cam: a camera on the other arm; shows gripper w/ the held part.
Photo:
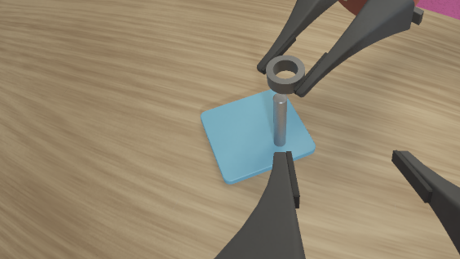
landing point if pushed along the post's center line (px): (285, 97)
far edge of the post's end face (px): (280, 92)
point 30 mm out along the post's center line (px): (280, 67)
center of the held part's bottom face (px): (286, 79)
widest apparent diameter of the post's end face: 12 px
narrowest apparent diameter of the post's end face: 9 px
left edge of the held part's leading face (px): (267, 80)
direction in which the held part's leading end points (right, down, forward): [0.08, 0.52, 0.85]
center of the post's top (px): (280, 97)
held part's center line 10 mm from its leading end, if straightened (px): (286, 69)
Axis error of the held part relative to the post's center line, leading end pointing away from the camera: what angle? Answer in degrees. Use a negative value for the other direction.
4
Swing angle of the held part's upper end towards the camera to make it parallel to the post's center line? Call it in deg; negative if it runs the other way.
-4
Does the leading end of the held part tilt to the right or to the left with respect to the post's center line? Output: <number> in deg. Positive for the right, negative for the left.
3
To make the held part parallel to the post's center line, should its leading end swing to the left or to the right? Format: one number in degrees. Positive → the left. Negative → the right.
3
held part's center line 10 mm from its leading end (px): (285, 70)
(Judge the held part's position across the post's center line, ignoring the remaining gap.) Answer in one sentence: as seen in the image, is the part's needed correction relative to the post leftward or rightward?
Its needed correction is leftward.
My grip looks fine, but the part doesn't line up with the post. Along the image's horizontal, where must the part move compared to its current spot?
To the left of it.
